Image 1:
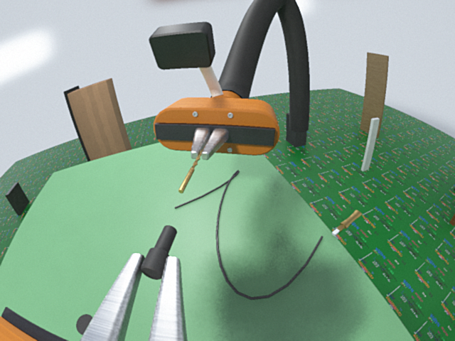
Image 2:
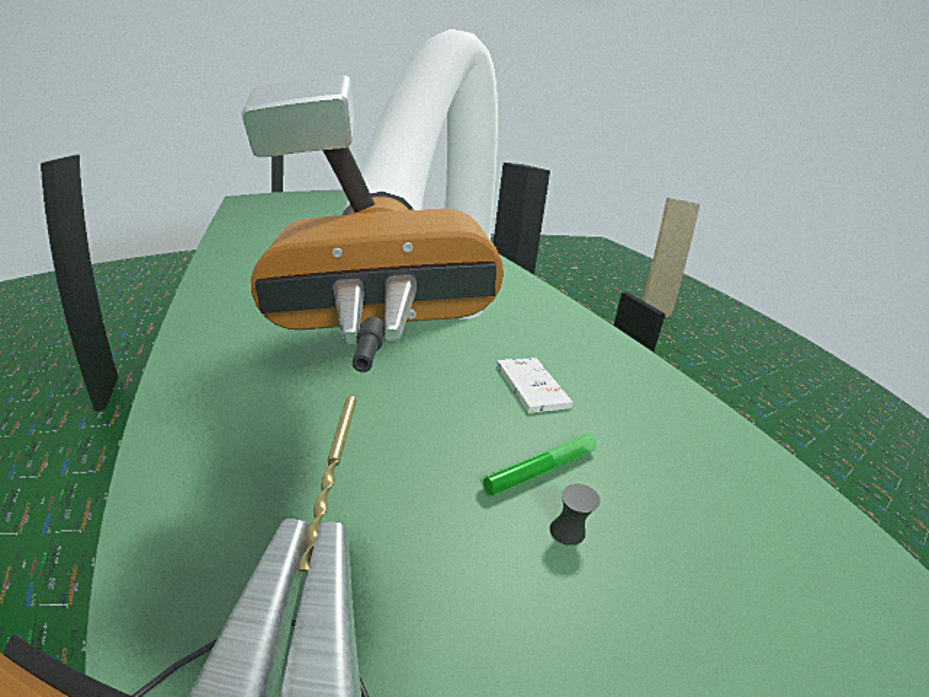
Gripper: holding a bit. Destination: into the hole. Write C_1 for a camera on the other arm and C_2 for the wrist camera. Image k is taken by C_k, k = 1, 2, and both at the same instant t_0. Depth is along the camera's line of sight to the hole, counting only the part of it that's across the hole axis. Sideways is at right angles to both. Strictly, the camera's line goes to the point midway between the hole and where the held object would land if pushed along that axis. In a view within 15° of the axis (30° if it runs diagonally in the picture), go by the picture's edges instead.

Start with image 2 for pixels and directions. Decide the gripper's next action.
Shift the bit 5 mm further from the camera. Then push it straight in.

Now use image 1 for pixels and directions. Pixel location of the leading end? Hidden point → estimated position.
(180, 191)

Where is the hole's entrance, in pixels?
(170, 230)

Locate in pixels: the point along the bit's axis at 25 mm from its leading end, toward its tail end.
(192, 170)

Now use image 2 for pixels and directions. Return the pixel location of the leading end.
(351, 399)

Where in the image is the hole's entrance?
(361, 363)

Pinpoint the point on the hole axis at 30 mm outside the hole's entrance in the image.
(344, 419)

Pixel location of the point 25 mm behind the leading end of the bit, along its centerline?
(333, 460)

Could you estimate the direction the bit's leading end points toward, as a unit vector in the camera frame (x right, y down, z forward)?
[-0.02, -0.51, 0.86]

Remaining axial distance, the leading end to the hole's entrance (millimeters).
27 mm

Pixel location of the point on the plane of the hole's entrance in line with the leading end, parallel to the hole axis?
(366, 352)

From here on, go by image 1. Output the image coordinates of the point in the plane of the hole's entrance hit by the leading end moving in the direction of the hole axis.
(164, 223)
